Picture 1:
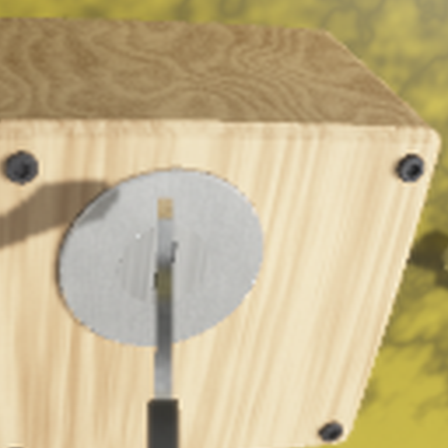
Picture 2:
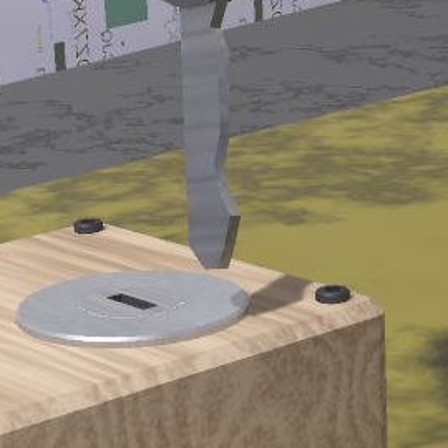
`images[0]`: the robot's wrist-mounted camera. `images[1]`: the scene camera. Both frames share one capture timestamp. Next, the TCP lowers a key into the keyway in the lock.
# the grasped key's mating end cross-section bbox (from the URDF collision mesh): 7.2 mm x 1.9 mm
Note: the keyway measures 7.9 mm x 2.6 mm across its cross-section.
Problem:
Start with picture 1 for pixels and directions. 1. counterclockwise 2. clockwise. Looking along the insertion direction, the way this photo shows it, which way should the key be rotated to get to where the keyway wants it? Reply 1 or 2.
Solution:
2
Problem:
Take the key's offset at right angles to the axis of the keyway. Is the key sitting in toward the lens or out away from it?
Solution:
in
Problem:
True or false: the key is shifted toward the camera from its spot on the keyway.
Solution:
True
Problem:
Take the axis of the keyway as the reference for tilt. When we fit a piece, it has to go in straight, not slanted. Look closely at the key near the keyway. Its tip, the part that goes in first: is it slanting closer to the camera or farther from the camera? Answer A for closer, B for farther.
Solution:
A
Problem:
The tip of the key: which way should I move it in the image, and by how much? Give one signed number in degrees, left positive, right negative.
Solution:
17°
